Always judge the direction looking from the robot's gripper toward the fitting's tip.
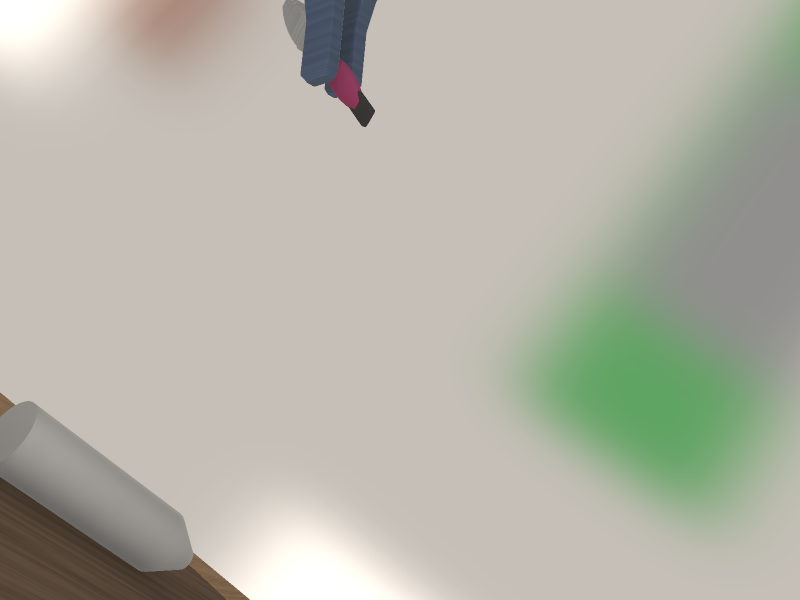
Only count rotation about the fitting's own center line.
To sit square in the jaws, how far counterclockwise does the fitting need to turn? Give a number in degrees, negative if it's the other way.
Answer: 13
